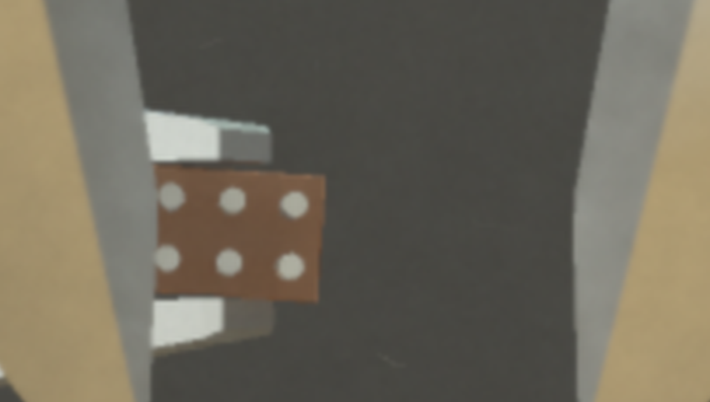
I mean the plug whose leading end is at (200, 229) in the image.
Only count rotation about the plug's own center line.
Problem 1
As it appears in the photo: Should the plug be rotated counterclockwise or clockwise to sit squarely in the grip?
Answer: Counterclockwise

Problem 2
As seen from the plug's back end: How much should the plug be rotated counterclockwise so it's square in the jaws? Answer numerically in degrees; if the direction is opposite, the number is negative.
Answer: -4.7

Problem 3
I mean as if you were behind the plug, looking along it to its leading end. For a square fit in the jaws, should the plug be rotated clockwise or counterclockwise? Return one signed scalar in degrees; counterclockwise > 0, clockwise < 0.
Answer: -4.7

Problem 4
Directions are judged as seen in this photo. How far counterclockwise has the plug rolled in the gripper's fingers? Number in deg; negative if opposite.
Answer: -4.7
